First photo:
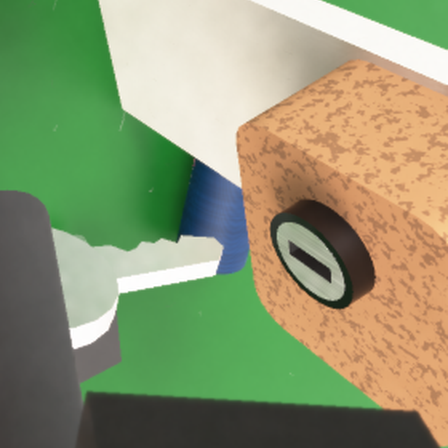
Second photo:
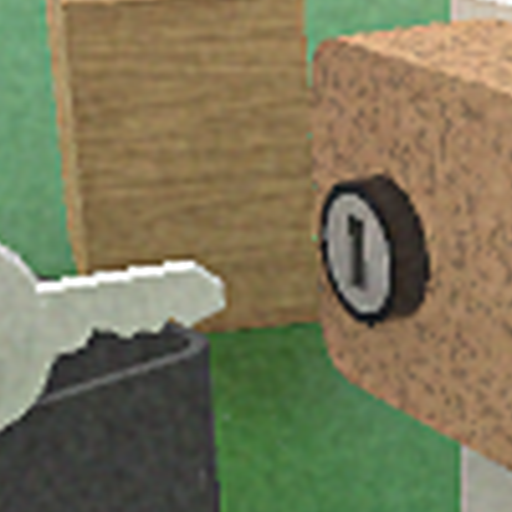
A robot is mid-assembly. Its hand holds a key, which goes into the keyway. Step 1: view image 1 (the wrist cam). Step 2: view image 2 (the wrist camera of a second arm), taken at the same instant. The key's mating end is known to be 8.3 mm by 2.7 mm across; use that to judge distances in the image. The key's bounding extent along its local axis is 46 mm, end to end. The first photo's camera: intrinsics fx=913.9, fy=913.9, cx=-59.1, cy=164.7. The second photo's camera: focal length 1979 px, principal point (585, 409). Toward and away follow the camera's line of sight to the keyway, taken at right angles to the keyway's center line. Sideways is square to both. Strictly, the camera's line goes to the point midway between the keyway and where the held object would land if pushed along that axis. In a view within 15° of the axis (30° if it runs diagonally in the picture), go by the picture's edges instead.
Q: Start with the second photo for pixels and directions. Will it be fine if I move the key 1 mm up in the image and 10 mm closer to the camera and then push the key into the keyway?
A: Not yet. Tilt the key's tail end 3.2° down in the image and 22.9° closer to the camera, pivoting on its tip. Then make that move, and guide it straight in.
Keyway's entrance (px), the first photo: (309, 261)
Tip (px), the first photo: (216, 249)
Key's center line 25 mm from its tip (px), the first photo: (74, 274)
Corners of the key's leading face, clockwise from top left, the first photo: (213, 237), (223, 246), (219, 261), (210, 252)
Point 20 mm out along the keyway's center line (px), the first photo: (209, 326)
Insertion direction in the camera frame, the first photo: [0.85, -0.48, 0.20]
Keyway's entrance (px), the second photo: (357, 254)
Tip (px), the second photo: (222, 293)
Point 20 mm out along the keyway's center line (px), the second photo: (205, 286)
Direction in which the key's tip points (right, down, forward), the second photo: [0.96, -0.17, 0.21]
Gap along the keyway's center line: 14 mm
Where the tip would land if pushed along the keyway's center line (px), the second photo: (321, 272)
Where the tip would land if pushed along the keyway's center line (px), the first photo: (284, 206)
